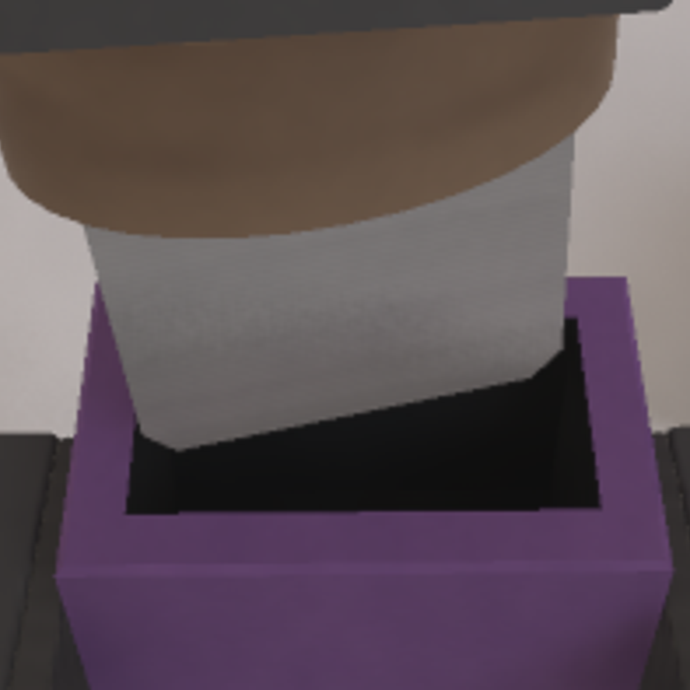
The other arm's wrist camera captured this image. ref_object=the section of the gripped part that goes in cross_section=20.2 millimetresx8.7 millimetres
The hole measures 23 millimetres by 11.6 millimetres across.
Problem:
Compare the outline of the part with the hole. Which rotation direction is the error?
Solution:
Counterclockwise

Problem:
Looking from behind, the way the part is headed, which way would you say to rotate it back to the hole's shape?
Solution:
Clockwise.

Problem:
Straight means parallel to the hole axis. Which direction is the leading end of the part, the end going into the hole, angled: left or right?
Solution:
right

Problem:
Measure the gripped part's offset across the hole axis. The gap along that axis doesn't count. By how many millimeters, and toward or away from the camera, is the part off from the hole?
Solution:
2 mm away from the camera.

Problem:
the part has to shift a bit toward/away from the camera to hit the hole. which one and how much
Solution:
toward, 2 mm

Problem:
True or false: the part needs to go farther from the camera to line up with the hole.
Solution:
False

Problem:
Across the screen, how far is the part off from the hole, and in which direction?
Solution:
1 mm to the left

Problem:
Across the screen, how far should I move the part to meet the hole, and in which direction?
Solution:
1 mm to the right
